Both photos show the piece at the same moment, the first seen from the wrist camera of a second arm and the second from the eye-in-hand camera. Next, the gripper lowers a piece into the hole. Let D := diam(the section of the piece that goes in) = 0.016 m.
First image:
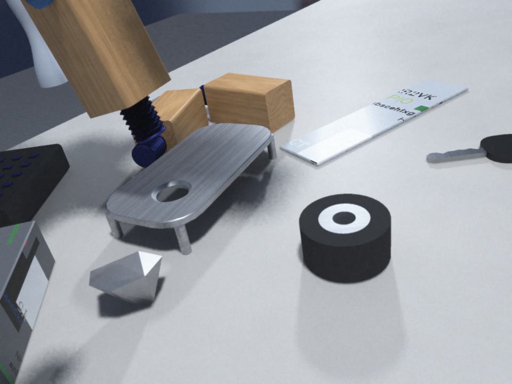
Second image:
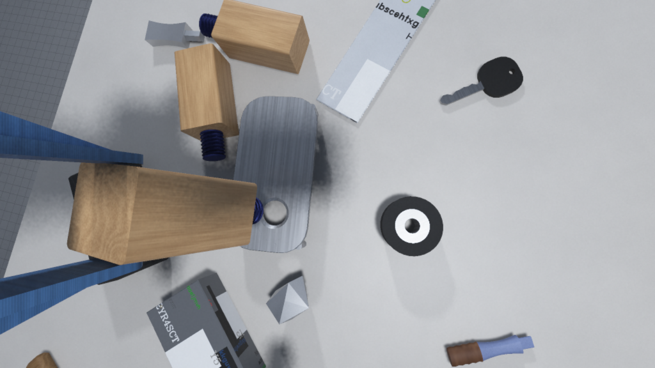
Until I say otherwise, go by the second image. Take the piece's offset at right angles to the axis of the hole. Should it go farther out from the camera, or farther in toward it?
Farther in toward the camera, 3.2 mm.
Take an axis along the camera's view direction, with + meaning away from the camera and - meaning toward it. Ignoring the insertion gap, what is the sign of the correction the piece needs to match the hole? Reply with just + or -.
-
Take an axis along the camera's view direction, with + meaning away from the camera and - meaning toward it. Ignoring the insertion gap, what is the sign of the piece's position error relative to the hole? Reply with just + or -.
+
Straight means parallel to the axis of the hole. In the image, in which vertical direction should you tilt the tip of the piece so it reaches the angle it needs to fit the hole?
Down
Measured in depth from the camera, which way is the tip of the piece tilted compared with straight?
Toward the camera
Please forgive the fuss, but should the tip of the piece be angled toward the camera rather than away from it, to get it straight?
No
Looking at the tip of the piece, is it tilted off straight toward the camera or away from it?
Toward
